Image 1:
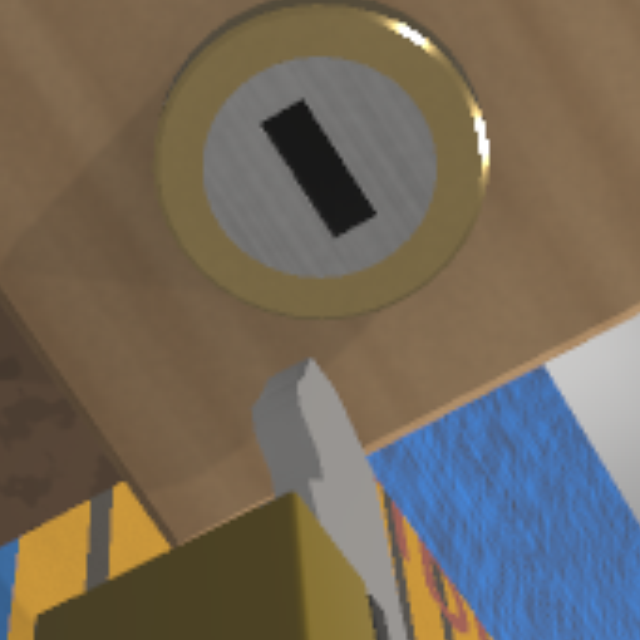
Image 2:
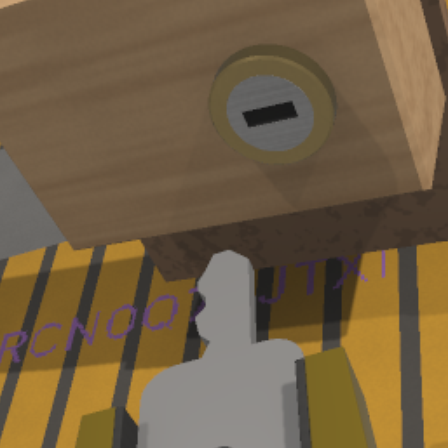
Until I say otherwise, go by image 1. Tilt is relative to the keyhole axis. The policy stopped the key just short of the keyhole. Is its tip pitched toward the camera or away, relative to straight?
Its tip is pitched toward the camera.
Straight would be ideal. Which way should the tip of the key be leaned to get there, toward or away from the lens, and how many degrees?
Away from the lens, 12°
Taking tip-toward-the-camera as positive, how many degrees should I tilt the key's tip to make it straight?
-12 degrees
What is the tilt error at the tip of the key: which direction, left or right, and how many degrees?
Left, 7°
